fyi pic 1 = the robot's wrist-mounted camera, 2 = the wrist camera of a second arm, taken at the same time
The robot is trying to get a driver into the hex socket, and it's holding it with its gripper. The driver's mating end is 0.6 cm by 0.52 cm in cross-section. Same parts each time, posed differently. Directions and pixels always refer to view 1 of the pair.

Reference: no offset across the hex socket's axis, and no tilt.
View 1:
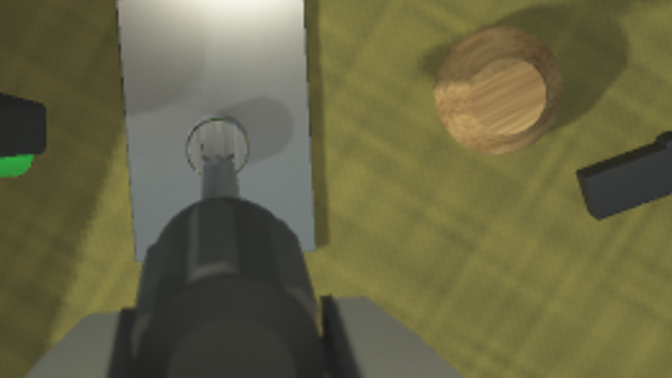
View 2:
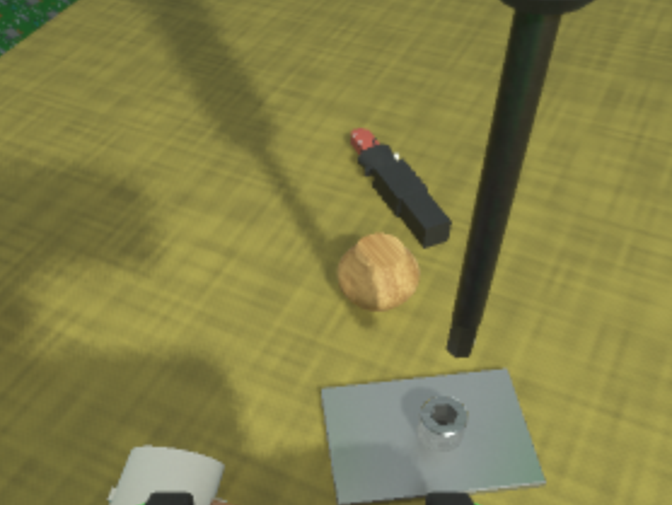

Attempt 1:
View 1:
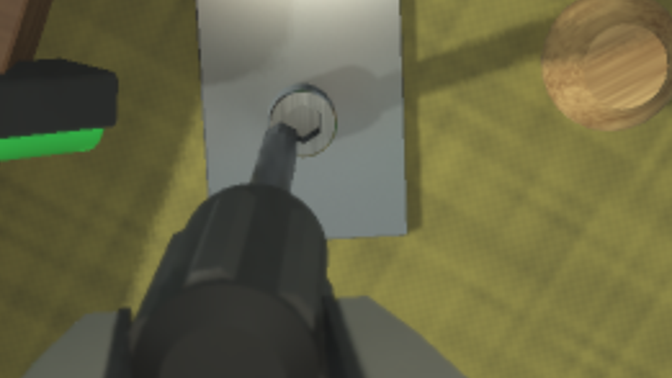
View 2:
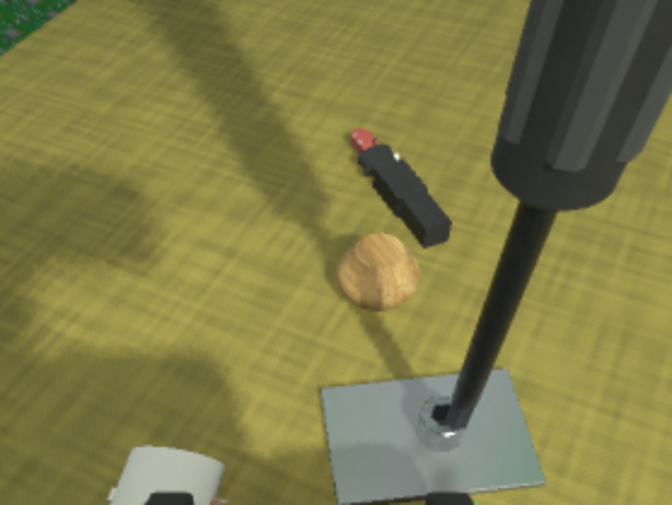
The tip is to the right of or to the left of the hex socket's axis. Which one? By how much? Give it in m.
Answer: Left, 0.0035 m

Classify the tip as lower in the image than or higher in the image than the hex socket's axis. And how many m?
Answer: Lower, 0.0021 m
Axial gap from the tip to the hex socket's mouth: 0.0025 m

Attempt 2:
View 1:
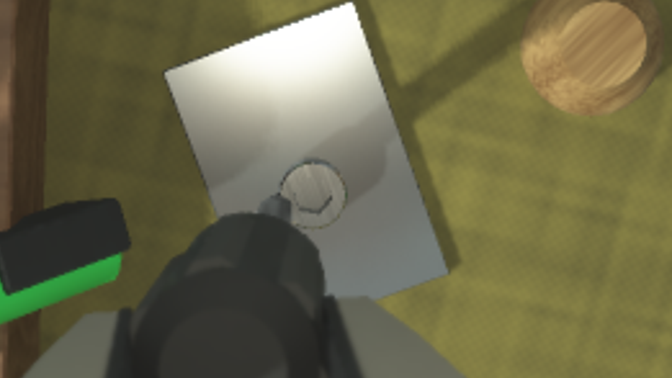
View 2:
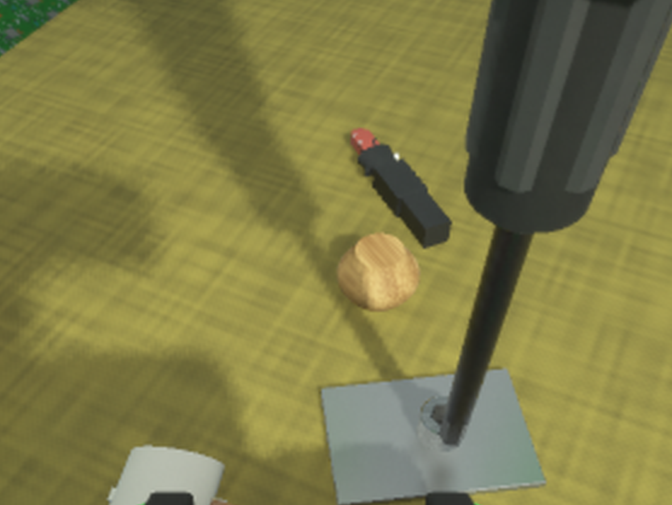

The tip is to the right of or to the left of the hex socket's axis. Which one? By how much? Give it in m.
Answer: Left, 0.0061 m

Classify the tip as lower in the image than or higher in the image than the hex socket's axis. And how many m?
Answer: Lower, 0.0024 m
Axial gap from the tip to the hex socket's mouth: 0.0003 m
